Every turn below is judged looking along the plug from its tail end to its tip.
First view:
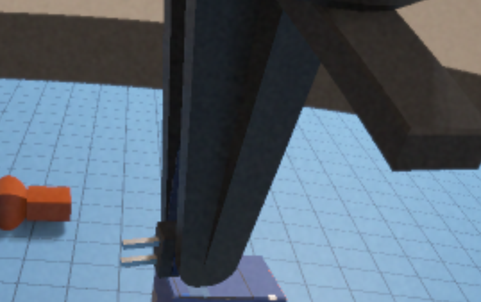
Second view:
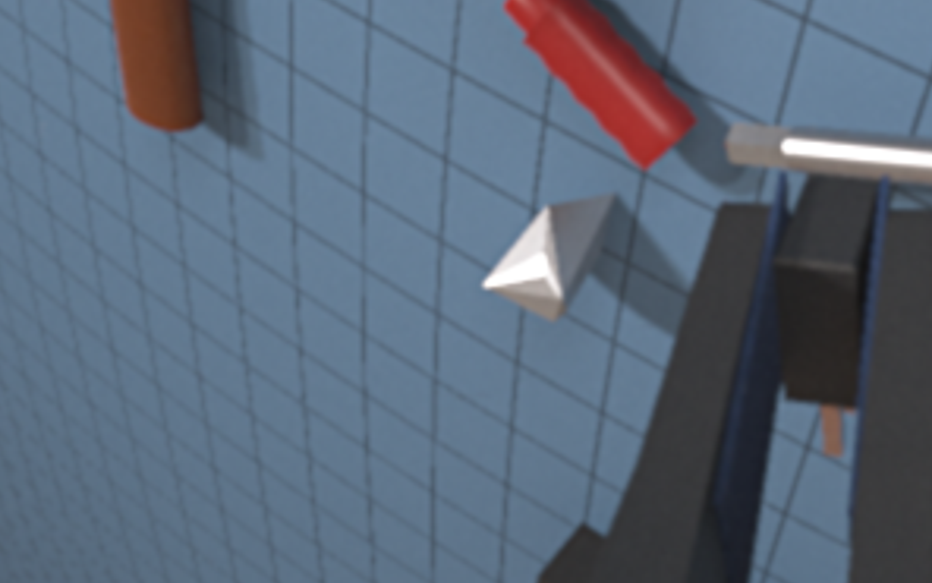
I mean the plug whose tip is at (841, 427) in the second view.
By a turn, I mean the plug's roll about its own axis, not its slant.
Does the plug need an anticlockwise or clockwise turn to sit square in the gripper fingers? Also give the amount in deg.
Anticlockwise, 7 degrees
